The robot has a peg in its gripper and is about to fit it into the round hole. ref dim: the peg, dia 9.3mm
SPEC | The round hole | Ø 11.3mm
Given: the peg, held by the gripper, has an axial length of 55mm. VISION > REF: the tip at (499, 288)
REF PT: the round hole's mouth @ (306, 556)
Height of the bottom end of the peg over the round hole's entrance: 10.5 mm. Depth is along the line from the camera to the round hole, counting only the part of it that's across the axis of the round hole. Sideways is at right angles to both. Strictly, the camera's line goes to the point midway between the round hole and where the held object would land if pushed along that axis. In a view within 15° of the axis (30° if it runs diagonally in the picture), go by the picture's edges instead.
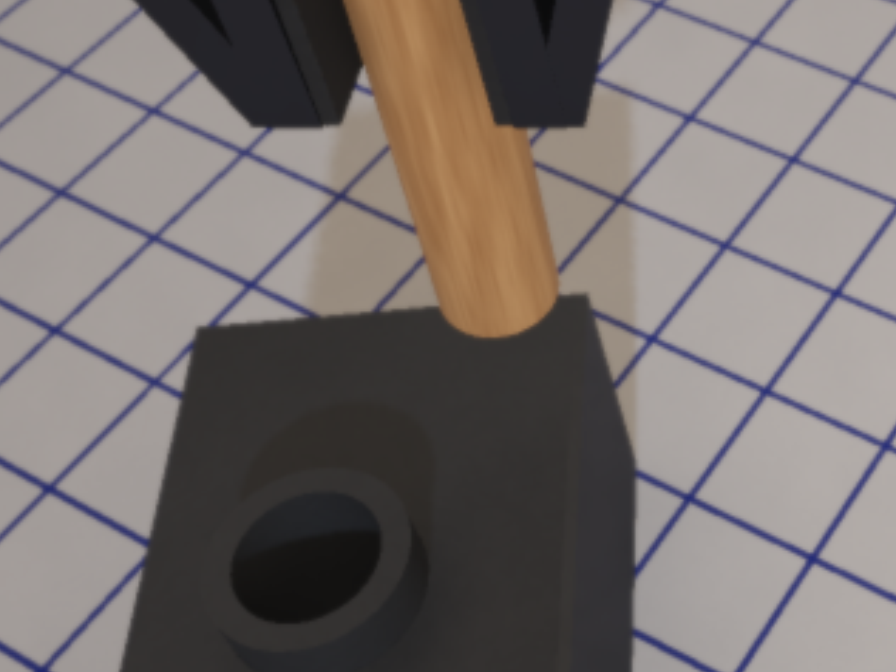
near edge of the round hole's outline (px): (329, 613)
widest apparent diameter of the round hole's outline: 160 px
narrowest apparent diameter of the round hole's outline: 120 px
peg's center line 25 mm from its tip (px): (441, 71)
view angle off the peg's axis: 38 degrees
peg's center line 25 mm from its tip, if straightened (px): (420, 66)
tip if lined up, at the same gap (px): (263, 485)

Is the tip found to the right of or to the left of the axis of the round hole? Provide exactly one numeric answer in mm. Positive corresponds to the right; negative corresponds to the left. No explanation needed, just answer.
21

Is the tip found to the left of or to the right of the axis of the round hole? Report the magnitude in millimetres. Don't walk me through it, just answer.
right, 21 mm

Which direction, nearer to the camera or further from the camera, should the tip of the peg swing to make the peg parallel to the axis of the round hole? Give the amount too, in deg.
nearer, 2 degrees

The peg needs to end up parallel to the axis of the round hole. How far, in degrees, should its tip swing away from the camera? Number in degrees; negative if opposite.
-2

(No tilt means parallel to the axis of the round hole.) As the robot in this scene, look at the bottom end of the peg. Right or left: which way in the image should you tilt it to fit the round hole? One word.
right

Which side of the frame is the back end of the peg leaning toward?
Right

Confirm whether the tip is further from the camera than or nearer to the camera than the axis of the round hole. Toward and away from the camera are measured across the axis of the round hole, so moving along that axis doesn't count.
further

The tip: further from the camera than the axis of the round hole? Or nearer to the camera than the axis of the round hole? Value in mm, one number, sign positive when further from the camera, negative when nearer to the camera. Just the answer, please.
8
